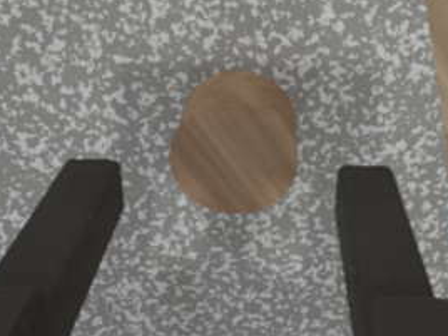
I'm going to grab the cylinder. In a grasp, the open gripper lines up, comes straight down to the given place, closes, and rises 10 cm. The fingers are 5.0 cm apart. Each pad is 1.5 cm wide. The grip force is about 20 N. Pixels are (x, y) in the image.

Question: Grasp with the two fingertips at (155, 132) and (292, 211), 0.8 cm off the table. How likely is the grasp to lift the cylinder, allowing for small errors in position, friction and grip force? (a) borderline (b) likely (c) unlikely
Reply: a
